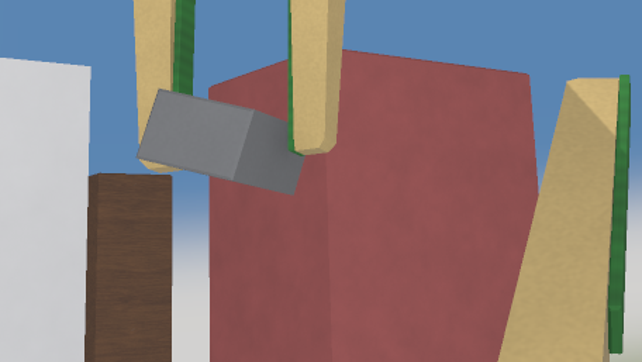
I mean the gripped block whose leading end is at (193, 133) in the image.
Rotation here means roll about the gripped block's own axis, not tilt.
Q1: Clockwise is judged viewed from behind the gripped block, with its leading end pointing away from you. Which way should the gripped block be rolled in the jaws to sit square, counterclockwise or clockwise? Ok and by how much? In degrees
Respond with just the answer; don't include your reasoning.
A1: clockwise, 19 degrees
